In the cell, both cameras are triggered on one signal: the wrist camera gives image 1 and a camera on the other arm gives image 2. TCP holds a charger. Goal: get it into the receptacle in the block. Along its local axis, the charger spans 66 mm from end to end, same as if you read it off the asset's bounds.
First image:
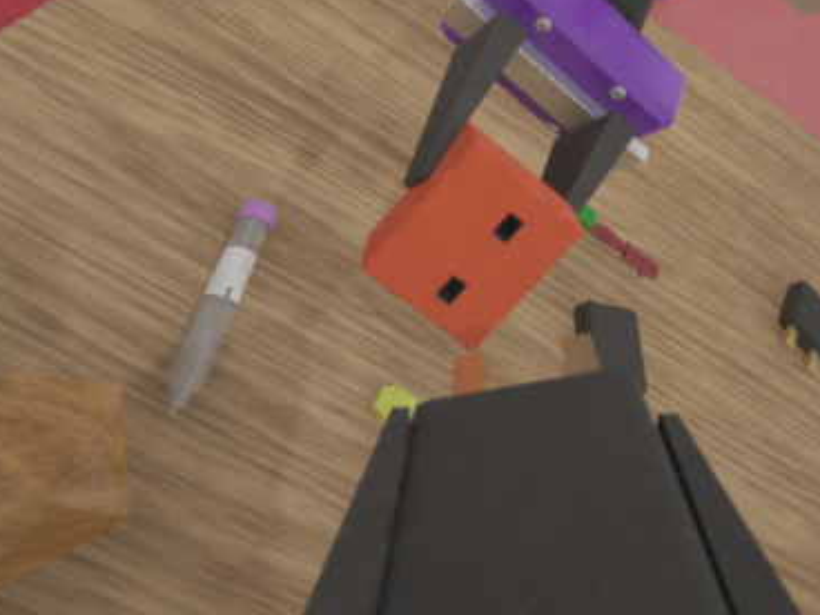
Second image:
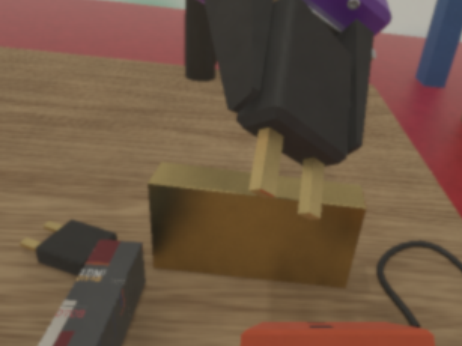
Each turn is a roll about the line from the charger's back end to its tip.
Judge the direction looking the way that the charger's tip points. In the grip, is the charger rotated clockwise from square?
no

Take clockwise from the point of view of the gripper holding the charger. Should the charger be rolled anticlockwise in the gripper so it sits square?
no

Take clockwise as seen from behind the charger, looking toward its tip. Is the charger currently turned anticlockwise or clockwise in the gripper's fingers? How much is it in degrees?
anticlockwise, 12°
